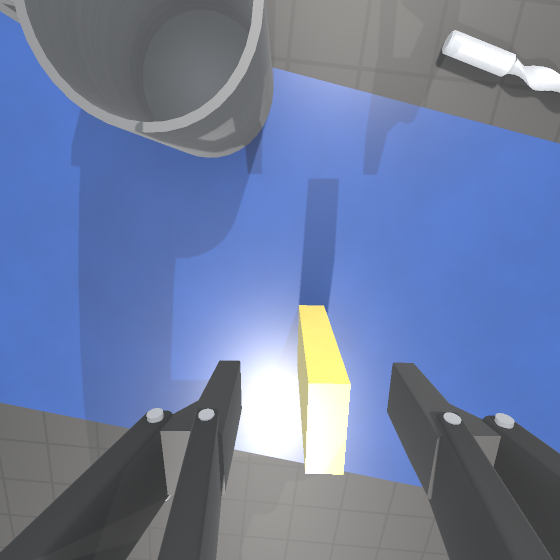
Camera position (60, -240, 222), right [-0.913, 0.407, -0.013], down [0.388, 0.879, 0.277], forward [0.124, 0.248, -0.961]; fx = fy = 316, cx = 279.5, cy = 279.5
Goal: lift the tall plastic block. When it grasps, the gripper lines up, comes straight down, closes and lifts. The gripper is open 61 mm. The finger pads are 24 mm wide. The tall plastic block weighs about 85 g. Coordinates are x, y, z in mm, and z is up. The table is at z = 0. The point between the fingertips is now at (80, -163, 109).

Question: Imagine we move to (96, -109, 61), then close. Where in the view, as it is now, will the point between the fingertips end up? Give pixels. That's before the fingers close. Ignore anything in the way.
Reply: (317, 419)

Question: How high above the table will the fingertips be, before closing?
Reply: 61 mm

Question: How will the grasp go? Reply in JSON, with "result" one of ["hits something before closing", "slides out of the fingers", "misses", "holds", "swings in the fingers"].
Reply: {"result": "holds"}

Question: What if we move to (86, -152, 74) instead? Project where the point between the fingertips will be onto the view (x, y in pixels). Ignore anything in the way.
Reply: (307, 368)

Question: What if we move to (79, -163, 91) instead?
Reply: (312, 363)

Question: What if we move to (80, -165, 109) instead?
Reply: (313, 384)

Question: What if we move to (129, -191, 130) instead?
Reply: (159, 409)
